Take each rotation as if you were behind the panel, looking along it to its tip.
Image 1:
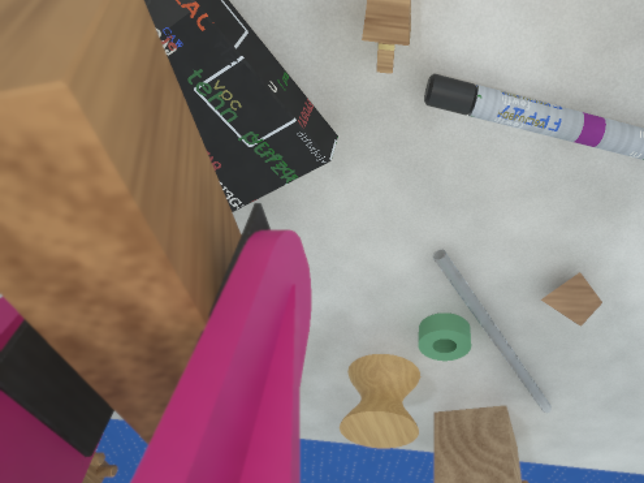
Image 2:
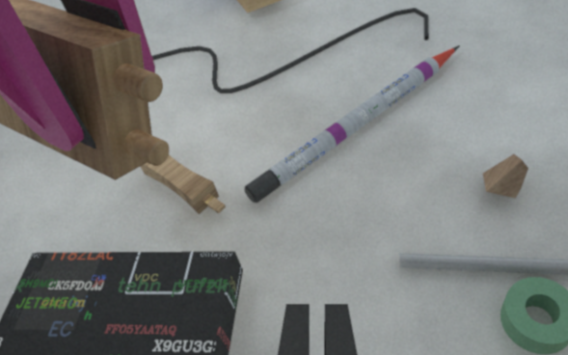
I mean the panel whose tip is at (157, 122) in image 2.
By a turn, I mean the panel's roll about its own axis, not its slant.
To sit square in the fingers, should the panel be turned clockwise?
yes

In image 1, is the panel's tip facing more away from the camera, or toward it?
away
